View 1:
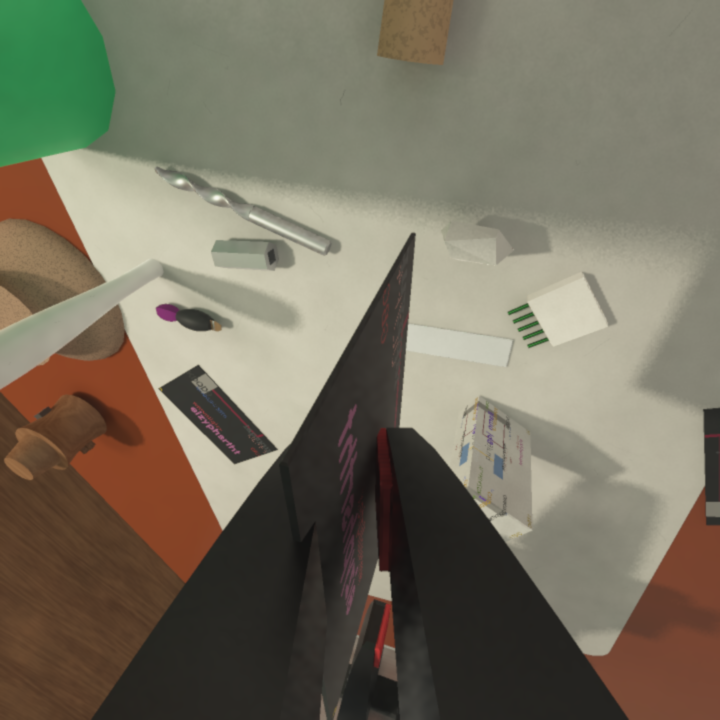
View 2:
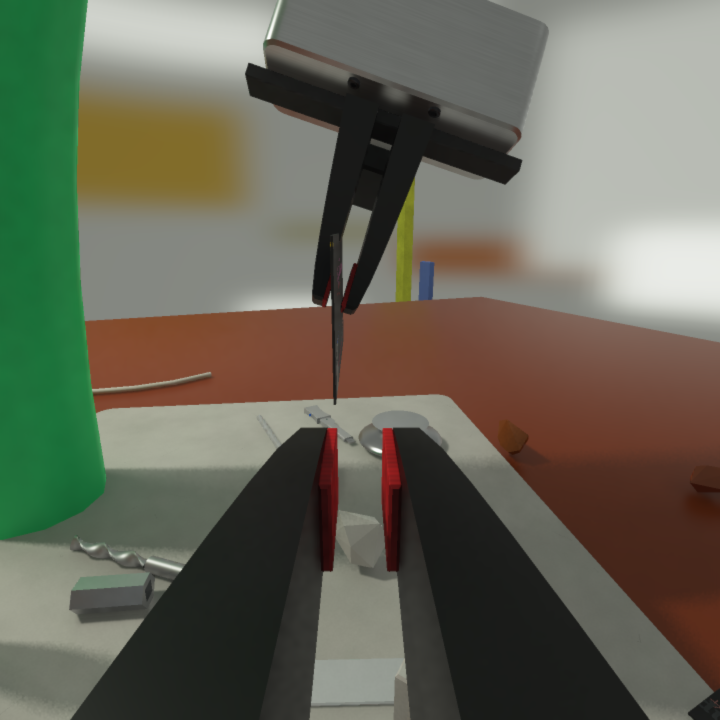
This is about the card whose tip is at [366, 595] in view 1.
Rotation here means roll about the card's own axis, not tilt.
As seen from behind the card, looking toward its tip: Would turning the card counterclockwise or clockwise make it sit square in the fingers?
Counterclockwise
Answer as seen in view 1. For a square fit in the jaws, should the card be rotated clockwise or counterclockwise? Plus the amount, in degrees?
17° counterclockwise
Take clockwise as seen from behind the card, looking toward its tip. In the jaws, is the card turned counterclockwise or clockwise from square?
Clockwise
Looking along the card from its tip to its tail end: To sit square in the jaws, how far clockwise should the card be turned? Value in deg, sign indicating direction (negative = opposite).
+17
